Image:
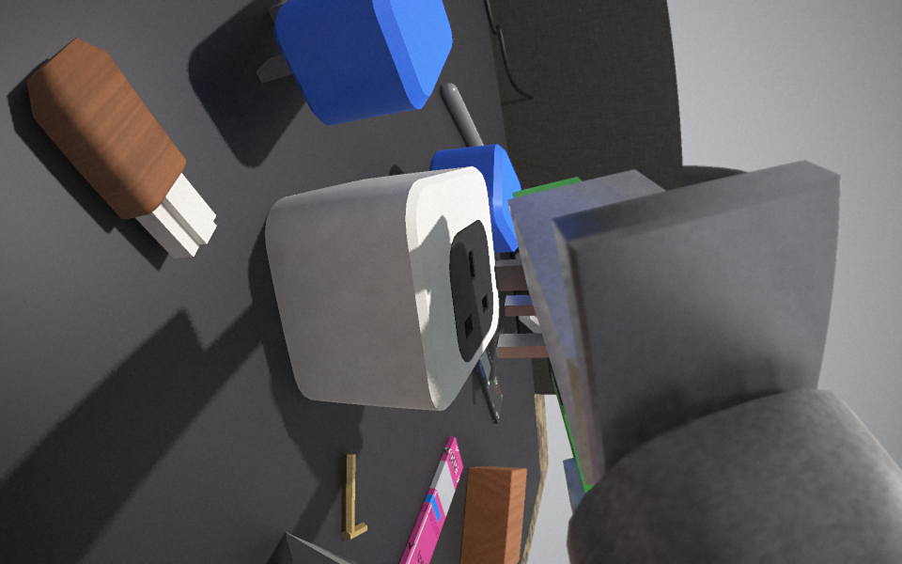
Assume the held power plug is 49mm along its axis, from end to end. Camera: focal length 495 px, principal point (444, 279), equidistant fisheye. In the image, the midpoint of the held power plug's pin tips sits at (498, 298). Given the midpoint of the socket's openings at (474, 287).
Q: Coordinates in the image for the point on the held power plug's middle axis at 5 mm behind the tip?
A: (515, 297)
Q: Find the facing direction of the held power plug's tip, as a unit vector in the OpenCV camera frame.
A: [-0.97, 0.04, 0.24]
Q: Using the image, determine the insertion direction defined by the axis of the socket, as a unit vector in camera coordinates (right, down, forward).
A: [-0.94, 0.03, 0.33]
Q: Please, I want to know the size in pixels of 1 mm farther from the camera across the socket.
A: 0.8
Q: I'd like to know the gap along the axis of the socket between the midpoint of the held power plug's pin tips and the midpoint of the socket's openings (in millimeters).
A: 11.3
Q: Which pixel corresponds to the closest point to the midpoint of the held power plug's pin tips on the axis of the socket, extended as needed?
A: (508, 286)
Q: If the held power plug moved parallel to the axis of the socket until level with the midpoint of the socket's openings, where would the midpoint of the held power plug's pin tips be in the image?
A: (461, 298)
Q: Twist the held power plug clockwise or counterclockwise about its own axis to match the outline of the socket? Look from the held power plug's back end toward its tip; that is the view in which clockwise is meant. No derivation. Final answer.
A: Clockwise
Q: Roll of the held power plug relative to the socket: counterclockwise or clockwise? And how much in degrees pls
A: 13 deg counterclockwise
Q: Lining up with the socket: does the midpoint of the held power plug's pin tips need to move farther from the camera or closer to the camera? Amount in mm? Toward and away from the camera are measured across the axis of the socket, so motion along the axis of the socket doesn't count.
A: 14.3 mm farther
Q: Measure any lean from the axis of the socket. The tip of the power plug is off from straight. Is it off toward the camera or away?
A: toward
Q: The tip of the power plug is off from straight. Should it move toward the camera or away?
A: away
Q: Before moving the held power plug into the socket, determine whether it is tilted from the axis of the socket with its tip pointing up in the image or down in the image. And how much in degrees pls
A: 0 deg
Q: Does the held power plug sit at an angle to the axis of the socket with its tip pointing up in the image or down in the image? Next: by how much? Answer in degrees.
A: 0 deg
